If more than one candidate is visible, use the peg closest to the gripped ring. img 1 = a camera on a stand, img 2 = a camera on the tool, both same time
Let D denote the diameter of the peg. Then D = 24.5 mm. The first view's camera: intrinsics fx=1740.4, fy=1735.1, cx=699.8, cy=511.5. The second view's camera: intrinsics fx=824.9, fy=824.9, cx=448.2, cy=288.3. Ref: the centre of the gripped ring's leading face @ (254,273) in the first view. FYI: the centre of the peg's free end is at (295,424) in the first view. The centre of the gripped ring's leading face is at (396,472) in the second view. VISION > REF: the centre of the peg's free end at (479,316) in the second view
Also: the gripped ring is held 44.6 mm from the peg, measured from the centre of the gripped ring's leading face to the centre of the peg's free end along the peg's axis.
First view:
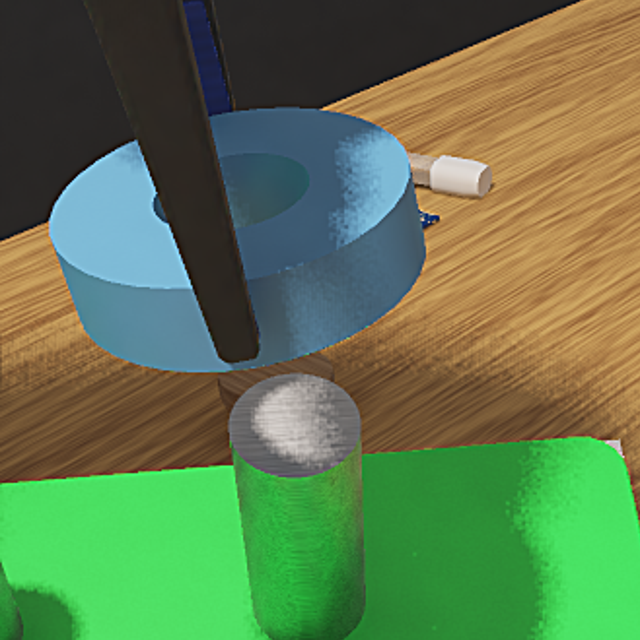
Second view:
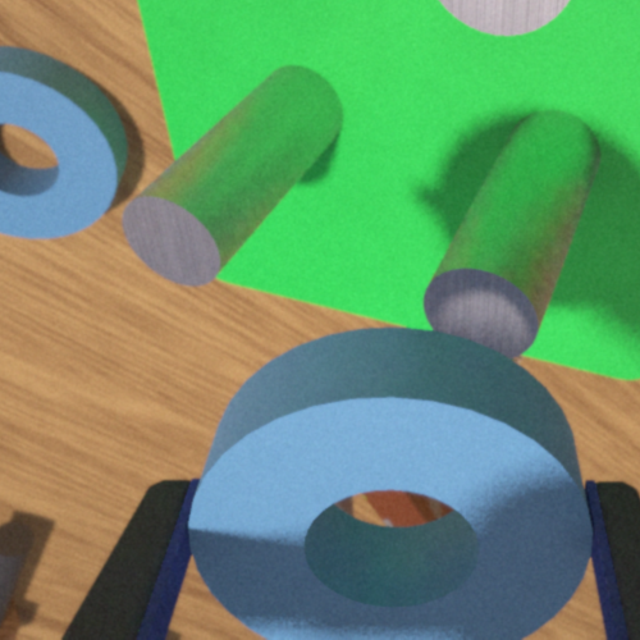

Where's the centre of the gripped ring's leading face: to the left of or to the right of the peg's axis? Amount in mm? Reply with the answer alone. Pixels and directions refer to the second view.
left, 1.8 mm
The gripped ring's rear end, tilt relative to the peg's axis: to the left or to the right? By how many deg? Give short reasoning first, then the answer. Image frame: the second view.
Leading end at (396,472)
10 mm back along its center line: (393,521)
If it were straight, that would be at (372,524)
The difference has a component of 17.7 px to the right
At about 6.63 px/mm, that's 17.7 / 6.63 = 2.7 mm
Its rear end leans asin(2.7 / 10) = 16° that way, so its leading end points to the left
=> right, 16°
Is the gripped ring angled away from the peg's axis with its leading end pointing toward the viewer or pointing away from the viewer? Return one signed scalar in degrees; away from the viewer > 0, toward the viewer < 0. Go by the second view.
14
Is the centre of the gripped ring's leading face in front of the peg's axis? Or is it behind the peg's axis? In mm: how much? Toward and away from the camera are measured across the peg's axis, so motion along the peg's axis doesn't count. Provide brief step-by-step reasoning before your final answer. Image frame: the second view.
The second view: leading end at (396,472), peg at (479,316)
The first view: leading end at (254,273), peg at (295,424)
Let g be the gap along the axis, d the offset away from the second view's camera, and s the offset to the right in the second view
s ≈ -1.8 mm
In the second view it looks 28.3 mm out along the axis: 0.71 g + 0.71 d + 0.01 s = 28.3
In the first view it looks -4.7 mm across the axis (right is positive): 0.97 d + 0.26 s = -4.7
Solving: g = 44.2 mm, d = -4.4 mm
=> in front, 4.4 mm
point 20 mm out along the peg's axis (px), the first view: (289,359)
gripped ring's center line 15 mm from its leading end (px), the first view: (232,194)
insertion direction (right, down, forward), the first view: [-0.14, 0.55, 0.83]
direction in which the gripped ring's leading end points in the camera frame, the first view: [0.07, 0.76, 0.64]
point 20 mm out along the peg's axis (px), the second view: (448,385)
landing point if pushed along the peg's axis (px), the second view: (478,298)
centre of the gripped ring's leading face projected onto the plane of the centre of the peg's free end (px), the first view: (269,428)
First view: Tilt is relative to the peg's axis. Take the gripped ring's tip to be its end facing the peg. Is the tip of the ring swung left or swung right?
It's swung right.
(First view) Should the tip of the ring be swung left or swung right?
It should be swung left.
